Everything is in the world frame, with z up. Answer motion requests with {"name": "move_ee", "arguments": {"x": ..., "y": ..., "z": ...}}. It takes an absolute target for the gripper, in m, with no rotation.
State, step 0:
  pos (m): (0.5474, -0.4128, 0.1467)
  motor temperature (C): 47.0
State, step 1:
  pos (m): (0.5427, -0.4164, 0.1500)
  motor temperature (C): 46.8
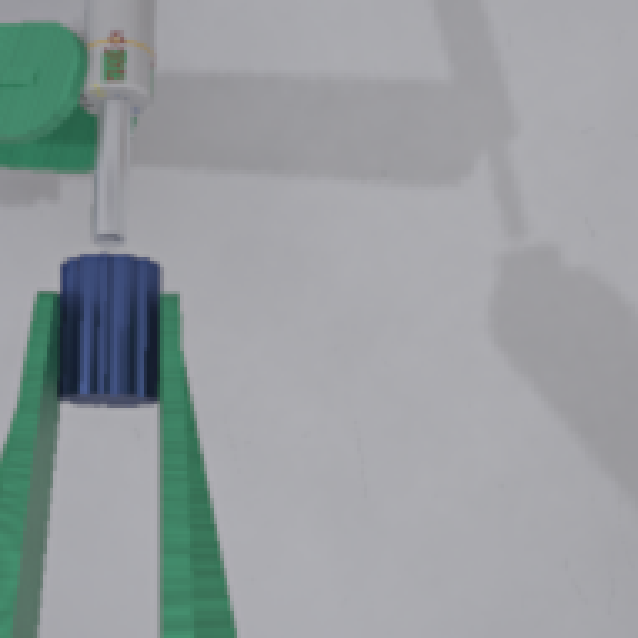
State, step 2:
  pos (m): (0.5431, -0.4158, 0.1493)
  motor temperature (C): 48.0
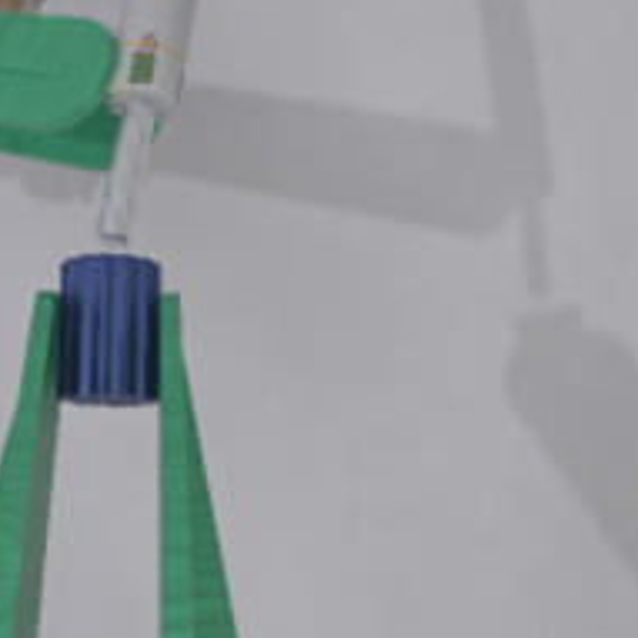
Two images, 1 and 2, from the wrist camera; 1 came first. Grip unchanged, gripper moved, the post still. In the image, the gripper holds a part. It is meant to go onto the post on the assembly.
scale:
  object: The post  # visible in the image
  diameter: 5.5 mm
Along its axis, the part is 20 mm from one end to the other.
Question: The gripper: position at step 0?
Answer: (0.5474, -0.4128, 0.1467)

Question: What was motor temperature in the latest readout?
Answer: 48.0 C

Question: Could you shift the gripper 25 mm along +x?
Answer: {"name": "move_ee", "arguments": {"x": 0.5681, "y": -0.4158, "z": 0.1493}}
